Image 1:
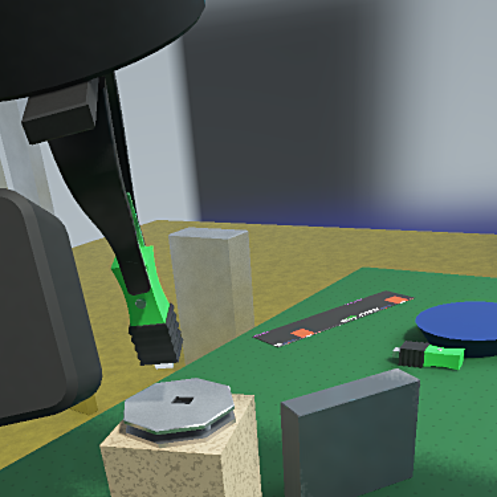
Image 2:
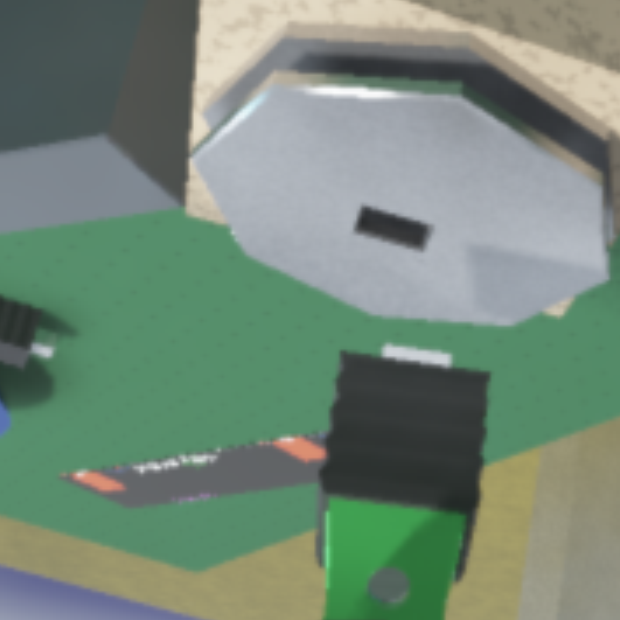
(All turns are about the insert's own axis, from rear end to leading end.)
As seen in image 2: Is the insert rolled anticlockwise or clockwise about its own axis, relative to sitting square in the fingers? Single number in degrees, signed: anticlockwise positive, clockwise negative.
-12

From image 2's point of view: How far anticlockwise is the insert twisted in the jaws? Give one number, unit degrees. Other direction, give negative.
-12

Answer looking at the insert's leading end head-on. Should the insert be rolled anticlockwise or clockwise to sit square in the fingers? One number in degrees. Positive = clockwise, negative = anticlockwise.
12

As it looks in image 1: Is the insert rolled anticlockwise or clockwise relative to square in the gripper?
clockwise
